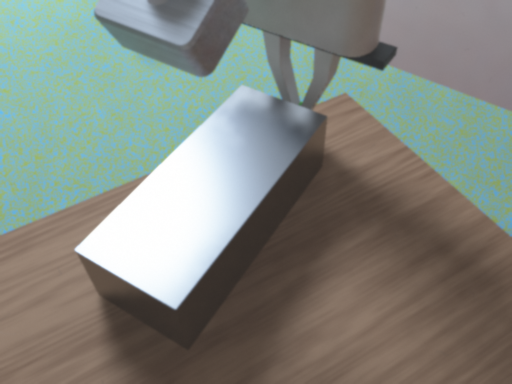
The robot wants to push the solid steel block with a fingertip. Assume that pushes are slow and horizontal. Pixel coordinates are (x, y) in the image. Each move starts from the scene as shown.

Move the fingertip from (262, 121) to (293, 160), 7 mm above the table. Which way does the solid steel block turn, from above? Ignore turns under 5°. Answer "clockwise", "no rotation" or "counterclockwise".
clockwise

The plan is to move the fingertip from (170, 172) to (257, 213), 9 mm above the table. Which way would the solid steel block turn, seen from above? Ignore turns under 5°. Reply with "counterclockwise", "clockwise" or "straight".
clockwise

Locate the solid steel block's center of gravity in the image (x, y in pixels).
(218, 201)

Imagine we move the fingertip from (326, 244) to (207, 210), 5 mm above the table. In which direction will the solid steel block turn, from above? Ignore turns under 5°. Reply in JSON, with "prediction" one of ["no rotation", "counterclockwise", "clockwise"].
{"prediction": "counterclockwise"}

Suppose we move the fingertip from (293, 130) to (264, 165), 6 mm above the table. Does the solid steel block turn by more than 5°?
No.

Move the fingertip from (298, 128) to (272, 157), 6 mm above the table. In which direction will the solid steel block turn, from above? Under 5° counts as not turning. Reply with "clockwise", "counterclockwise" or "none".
none

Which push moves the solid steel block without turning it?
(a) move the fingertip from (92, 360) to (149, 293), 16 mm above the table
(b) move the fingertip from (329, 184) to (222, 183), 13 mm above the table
(a)

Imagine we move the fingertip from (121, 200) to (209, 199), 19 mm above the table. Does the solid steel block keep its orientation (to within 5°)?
Yes.

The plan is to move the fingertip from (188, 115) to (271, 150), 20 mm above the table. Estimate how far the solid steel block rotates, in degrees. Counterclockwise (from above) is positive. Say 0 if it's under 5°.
-25

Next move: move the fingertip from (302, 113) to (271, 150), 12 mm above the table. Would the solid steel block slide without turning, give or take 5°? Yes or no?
Yes

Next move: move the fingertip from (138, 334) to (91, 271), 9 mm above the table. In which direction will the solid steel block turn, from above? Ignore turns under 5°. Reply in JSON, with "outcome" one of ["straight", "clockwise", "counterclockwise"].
{"outcome": "clockwise"}

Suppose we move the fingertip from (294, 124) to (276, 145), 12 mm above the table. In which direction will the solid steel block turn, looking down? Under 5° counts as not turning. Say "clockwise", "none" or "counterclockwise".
none

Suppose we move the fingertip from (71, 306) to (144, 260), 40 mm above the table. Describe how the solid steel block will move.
It slides along with almost no turn.
